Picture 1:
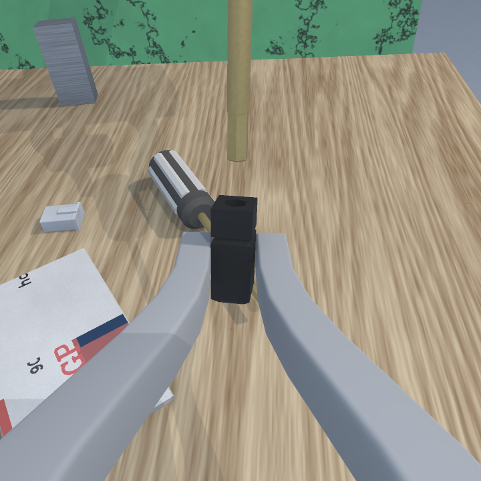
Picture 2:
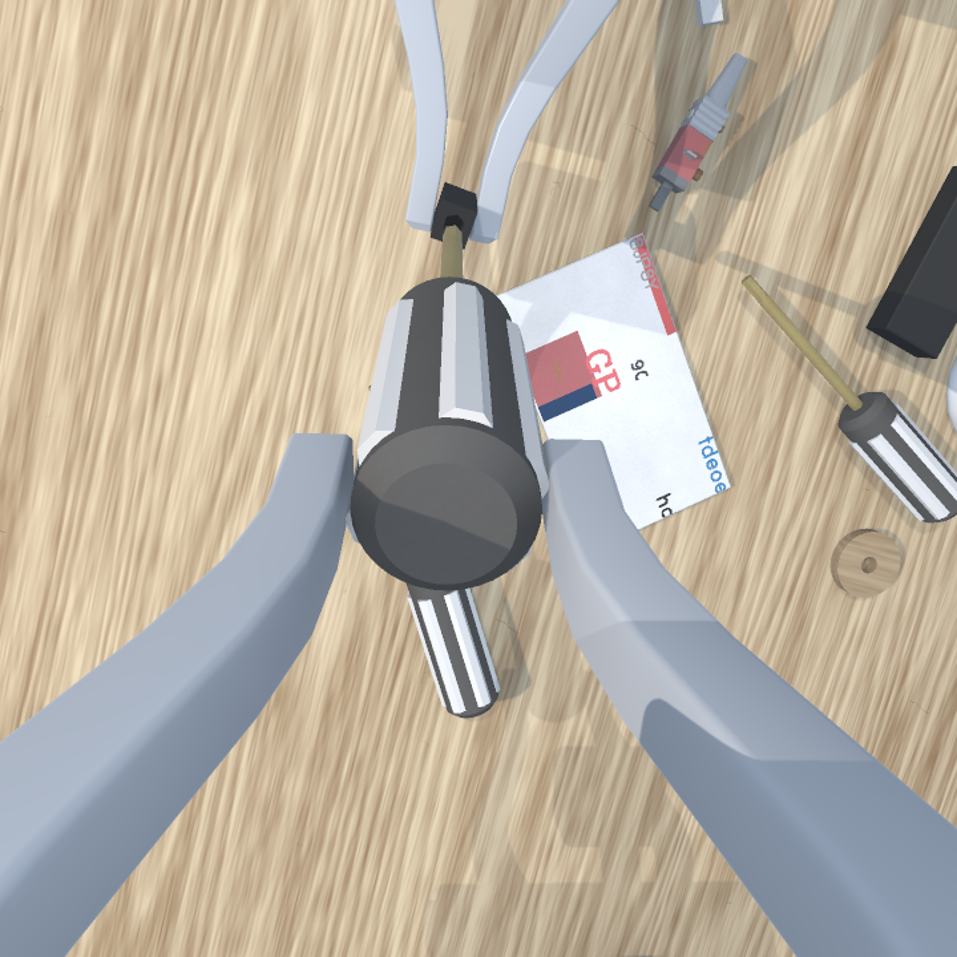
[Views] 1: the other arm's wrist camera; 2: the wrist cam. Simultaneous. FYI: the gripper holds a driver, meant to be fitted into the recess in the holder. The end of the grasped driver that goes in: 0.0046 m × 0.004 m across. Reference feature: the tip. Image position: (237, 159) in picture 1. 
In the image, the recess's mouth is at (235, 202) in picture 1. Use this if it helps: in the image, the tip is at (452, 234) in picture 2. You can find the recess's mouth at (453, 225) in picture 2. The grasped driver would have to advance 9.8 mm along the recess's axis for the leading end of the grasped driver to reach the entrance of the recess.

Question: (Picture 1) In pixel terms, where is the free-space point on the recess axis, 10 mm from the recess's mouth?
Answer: (236, 158)
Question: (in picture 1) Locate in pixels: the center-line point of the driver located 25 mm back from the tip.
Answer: (239, 30)
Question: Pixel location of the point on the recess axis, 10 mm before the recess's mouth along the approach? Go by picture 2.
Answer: (453, 235)
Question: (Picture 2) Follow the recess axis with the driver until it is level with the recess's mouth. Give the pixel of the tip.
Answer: (452, 224)
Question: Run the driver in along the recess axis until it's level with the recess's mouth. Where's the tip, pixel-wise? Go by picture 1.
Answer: (236, 203)
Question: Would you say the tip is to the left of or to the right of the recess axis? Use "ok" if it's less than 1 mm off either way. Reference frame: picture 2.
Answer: ok
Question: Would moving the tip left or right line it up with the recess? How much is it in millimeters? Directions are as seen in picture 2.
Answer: Right, 0.2 mm
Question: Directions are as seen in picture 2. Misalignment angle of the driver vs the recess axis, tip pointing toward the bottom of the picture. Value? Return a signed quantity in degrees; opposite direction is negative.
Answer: 1
